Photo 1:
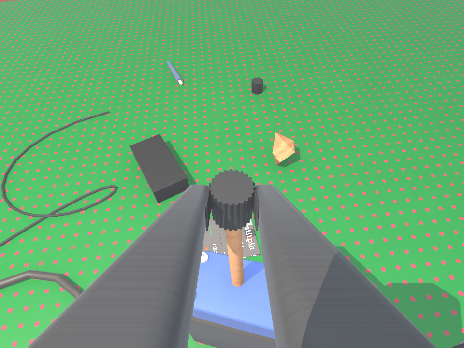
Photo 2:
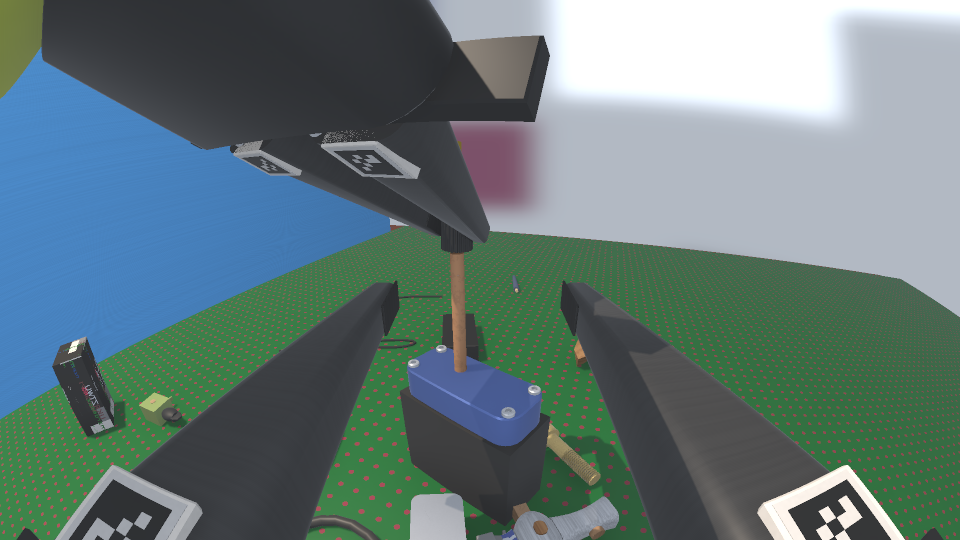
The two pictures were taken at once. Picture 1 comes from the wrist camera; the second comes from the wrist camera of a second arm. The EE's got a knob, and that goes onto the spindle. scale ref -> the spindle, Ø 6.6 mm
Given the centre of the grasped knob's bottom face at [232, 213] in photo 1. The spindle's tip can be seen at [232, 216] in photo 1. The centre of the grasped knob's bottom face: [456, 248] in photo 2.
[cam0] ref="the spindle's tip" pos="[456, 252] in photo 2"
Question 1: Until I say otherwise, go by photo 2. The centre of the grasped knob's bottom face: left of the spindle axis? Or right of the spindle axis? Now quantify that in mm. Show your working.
Leading end at [456, 248], spindle at [456, 252]
Gap along the axis ≈ 2.0 mm
Pushed straight on, it lands at [457, 252]
Its miss has a component of 0.1 px right
Scale that way ≈ 2.14 px/mm
Offset = 0.1 / 2.14 = 0.0 mm
=> 0.0 mm
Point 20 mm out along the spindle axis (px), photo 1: [229, 183]
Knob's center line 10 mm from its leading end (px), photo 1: [232, 197]
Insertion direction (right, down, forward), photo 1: [0.05, 0.64, 0.77]
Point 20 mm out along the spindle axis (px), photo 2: [455, 210]
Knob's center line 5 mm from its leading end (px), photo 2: [457, 238]
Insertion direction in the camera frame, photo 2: [0.01, 0.95, 0.31]
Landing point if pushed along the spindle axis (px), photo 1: [232, 216]
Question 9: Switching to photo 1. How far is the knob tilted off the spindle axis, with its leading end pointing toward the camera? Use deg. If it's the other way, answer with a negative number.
0
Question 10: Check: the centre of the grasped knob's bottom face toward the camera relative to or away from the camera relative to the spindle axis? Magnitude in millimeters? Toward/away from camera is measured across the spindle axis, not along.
Away, 0.1 mm
